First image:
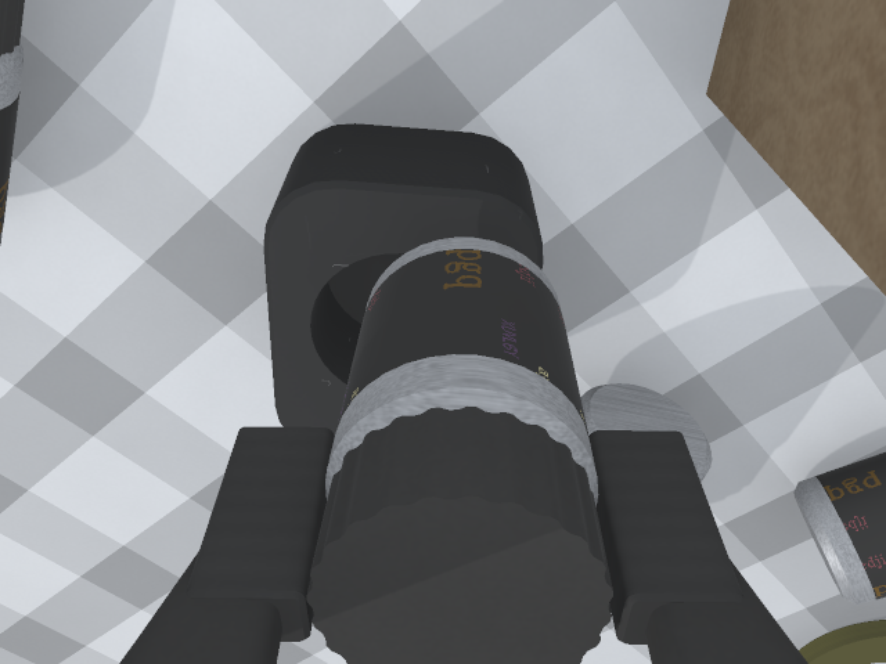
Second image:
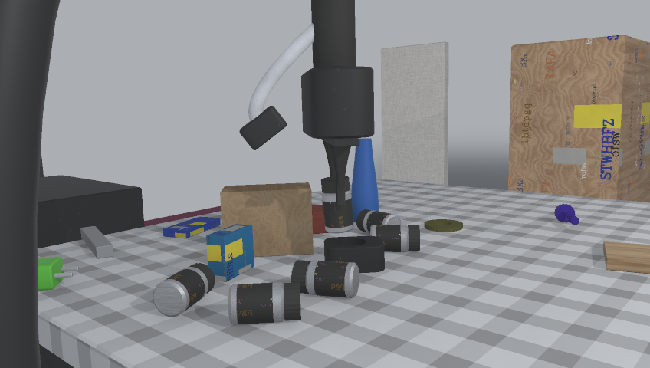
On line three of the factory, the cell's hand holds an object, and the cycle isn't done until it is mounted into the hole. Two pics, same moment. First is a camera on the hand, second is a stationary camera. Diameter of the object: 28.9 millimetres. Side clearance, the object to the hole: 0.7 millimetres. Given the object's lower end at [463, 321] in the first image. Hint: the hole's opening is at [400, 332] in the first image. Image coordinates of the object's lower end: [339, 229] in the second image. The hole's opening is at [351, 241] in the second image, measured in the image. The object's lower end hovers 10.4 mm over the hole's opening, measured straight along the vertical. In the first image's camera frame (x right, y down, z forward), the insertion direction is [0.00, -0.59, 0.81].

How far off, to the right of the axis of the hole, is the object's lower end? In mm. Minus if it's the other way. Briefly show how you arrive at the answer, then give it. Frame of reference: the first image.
Leading end at [463, 321], hole at [400, 332]
Gap along the axis ≈ 10.4 mm
Pushed straight in, it lands at [462, 284]
Its miss has a component of 59.8 px right
Scale that way ≈ 6.1 px/mm
Offset = 59.8 / 6.1 = 9.8 mm
So: 9.8
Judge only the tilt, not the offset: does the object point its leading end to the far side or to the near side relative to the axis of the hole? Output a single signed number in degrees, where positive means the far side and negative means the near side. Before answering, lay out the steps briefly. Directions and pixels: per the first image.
If it were straight, the object would be seen about 34° from end-on
It's seen about 30° from end-on
Its back end leans 34 - 30 = 4° to the near side, so its leading end points to the far side
So: 4
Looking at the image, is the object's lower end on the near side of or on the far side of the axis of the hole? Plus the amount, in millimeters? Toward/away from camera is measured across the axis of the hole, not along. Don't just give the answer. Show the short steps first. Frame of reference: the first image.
The first image: leading end at [463, 321], hole at [400, 332]
The second image: leading end at [339, 229], hole at [351, 241]
Let g be the gap along the axis, d the offset away from the first image's camera, and s the offset to the right in the first image
s ≈ 9.8 mm
In the first image it looks -2.4 mm out along the axis: 0.58 g + 0.81 d - 0.06 s = -2.4
In the second image it looks 12.1 mm out along the axis: 0.97 g + 0.04 d + 0.25 s = 12.1
Solving: g = 10.3 mm, d = -9.6 mm
So: near side, 9.6 mm
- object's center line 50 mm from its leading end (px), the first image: [459, 593]
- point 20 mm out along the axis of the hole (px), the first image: [394, 411]
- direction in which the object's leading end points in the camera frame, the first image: [0.03, -0.52, 0.85]
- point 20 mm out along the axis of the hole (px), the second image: [350, 221]
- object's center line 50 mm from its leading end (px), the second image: [335, 180]
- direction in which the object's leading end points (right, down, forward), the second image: [0.10, 0.98, 0.18]
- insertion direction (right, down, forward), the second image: [0.03, 0.99, 0.15]
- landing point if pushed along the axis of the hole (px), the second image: [340, 239]
